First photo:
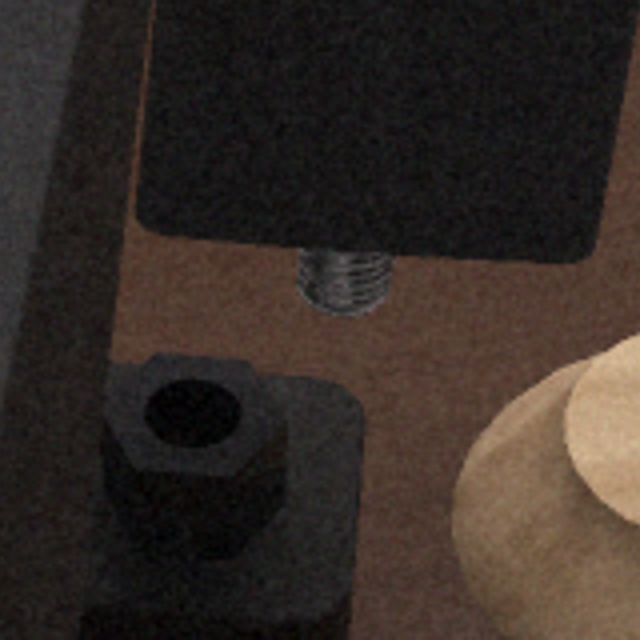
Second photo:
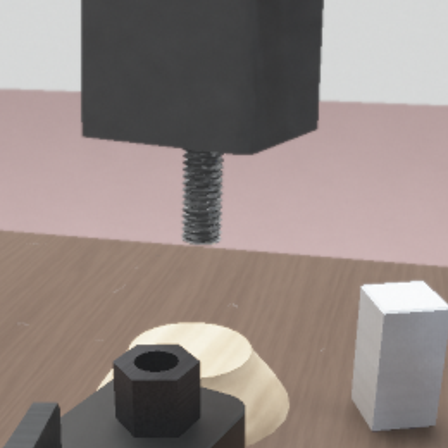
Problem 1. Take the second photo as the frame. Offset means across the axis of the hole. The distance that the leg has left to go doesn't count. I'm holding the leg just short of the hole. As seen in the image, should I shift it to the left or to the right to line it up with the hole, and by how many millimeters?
To the left, 9.3 mm
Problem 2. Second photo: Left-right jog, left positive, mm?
9.3 mm
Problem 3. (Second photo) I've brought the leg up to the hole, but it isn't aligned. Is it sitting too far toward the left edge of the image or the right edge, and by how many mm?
The right edge, 9.3 mm
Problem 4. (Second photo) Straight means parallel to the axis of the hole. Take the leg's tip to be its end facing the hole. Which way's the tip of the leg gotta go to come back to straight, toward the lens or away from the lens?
Away
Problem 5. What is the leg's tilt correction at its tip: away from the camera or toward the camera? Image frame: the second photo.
The tip needs 3° away from the camera.
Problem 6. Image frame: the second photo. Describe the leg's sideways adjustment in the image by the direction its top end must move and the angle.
Left, 2°
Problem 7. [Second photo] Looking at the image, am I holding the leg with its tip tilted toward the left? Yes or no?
Yes
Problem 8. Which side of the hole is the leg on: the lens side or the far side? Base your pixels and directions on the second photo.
the far side
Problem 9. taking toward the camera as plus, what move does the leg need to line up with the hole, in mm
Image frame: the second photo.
+9.5 mm
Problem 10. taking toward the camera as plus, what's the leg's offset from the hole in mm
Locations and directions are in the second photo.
-9.5 mm
